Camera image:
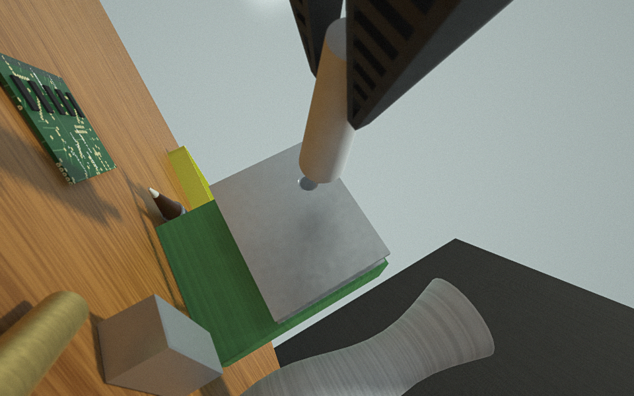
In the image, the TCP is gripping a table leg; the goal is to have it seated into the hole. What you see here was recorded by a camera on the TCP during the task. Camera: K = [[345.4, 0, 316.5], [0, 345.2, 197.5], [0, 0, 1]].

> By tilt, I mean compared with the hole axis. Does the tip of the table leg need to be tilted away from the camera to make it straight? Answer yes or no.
no
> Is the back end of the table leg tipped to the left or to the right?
right
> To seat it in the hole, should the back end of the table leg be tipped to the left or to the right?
left
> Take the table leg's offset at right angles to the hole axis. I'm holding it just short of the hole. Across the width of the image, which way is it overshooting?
To the right.
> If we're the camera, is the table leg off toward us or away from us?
toward us
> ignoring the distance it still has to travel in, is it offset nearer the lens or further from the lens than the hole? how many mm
nearer the lens, 10.6 mm
